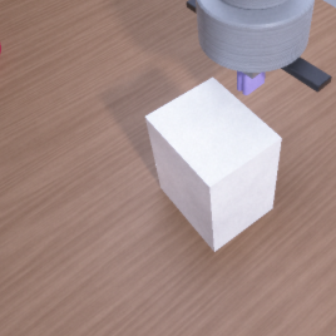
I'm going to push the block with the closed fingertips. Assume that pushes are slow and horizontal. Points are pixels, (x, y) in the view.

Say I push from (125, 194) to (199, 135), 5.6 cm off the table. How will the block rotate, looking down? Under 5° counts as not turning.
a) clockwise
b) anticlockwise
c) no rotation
a
